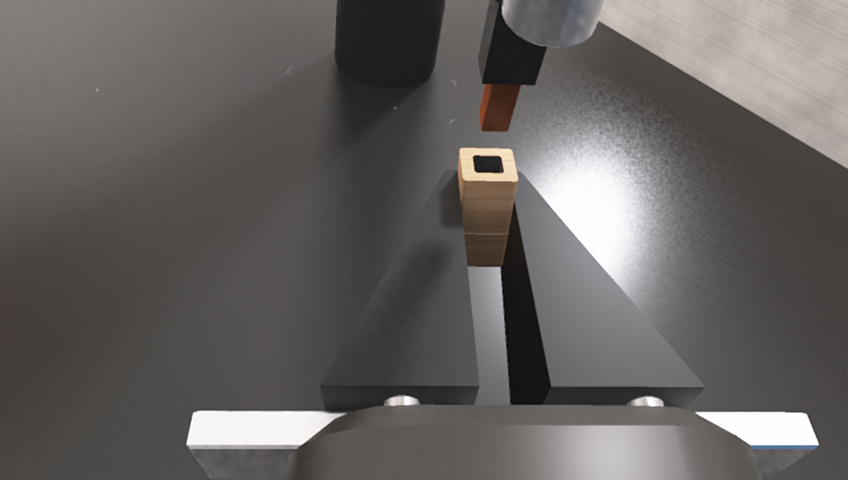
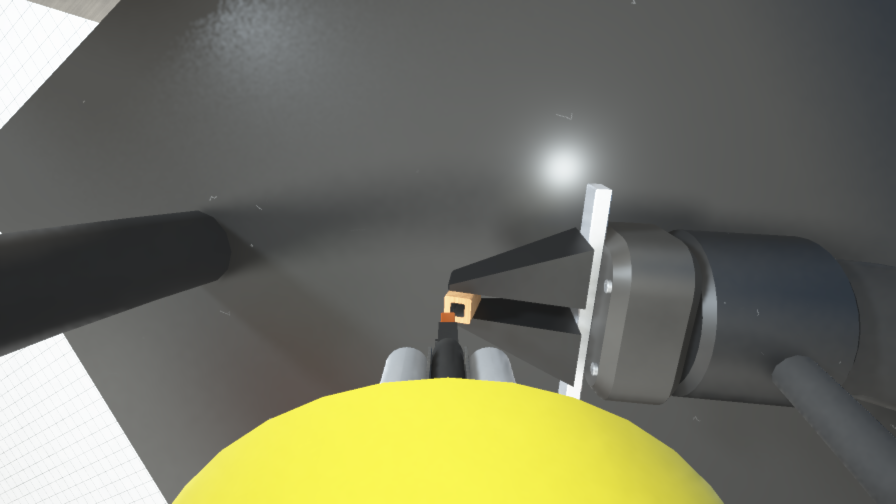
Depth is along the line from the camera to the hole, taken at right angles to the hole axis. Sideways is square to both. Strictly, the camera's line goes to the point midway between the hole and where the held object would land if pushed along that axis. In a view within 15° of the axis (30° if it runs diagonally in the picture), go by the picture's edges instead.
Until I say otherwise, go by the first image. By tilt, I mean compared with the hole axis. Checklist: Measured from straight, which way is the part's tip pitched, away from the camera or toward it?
The tip is pitched 14° away from the camera.
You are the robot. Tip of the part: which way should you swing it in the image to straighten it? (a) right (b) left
a
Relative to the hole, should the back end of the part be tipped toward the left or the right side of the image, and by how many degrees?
Toward the left side, 5 degrees
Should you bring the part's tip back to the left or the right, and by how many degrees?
The right, 5°
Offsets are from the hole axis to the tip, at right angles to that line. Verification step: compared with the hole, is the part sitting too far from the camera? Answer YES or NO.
YES
